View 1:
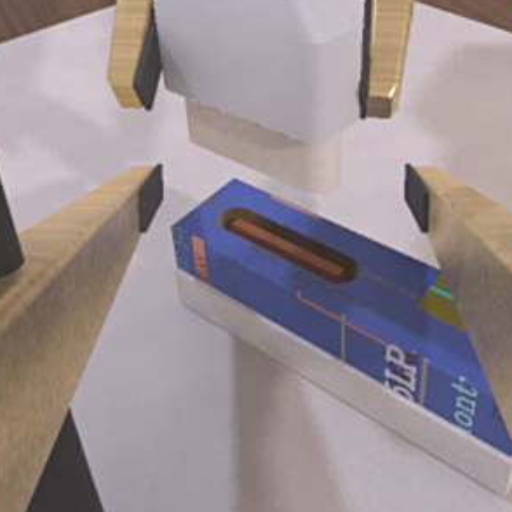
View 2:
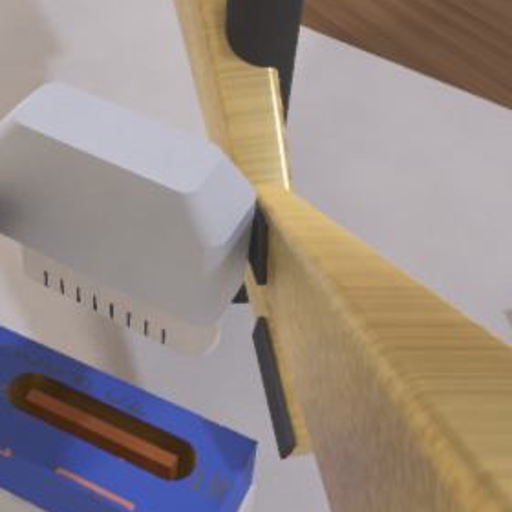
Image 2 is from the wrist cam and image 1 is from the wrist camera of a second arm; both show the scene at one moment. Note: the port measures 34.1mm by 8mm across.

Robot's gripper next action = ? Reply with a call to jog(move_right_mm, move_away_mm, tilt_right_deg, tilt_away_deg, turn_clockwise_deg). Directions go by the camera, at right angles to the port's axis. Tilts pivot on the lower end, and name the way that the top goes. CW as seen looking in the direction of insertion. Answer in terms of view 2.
jog(-3.0, -4.9, 0, 4, -2)

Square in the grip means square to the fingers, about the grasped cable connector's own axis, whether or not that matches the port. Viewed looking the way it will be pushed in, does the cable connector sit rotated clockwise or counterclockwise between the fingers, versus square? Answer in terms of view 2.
clockwise

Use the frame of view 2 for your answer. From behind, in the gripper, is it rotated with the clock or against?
with
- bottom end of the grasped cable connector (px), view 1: (260, 158)
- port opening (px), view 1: (285, 242)
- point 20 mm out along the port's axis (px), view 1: (281, 162)
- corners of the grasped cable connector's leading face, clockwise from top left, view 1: (181, 139), (210, 124), (348, 179), (321, 199)
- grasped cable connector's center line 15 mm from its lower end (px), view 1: (255, 83)
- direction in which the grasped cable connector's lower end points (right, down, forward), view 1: [0.03, 0.88, 0.47]
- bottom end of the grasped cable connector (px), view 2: (116, 298)
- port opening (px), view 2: (99, 423)
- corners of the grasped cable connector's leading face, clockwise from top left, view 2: (40, 238), (226, 327), (202, 365), (12, 271)
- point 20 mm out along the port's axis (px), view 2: (97, 343)
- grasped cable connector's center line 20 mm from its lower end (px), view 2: (116, 208)
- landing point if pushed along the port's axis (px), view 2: (117, 397)
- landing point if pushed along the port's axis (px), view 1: (267, 258)
